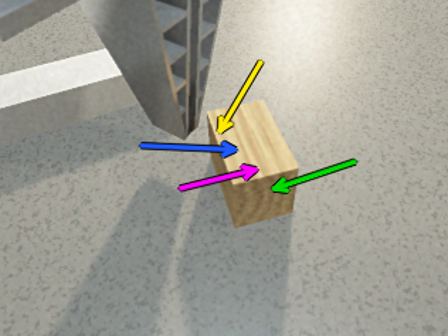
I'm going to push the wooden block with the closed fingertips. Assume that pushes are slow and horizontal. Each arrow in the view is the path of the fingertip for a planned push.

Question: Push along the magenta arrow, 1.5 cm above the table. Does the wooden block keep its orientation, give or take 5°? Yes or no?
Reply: No
